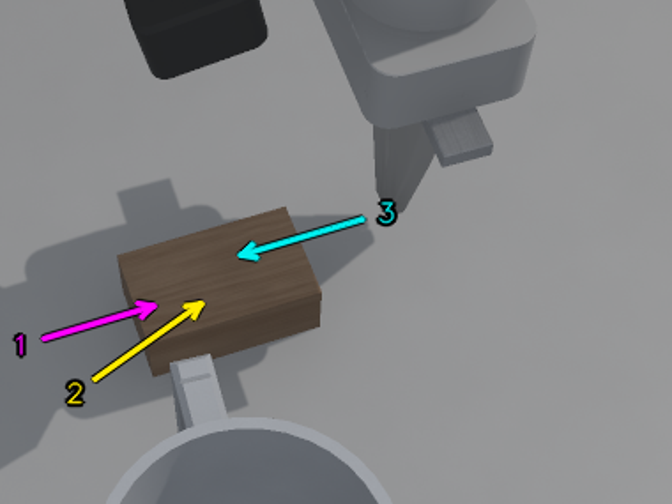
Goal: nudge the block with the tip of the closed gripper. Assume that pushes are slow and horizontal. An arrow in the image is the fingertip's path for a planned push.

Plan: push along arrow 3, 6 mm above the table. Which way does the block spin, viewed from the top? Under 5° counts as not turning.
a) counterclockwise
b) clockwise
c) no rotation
a
